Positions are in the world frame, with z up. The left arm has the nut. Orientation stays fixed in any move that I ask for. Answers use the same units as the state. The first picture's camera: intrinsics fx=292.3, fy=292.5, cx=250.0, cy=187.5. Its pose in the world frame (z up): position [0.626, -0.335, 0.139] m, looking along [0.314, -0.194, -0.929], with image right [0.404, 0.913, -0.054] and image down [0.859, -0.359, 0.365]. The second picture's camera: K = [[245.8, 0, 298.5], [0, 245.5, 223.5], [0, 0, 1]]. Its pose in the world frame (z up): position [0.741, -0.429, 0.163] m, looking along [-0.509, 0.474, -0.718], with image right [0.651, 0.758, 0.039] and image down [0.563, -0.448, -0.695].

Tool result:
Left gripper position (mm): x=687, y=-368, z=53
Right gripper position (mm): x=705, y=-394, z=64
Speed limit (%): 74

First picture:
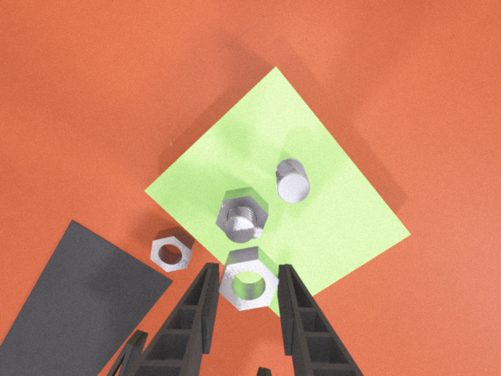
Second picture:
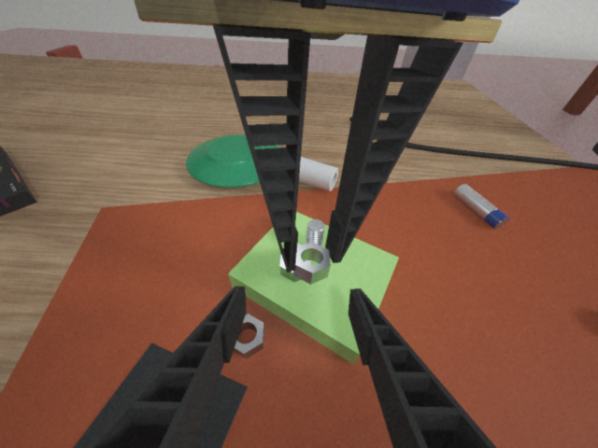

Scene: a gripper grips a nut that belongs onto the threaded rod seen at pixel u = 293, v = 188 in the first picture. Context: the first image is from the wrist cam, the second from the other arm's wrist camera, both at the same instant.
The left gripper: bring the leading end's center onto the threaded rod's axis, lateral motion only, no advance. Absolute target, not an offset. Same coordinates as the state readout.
x=663, y=-340, z=53
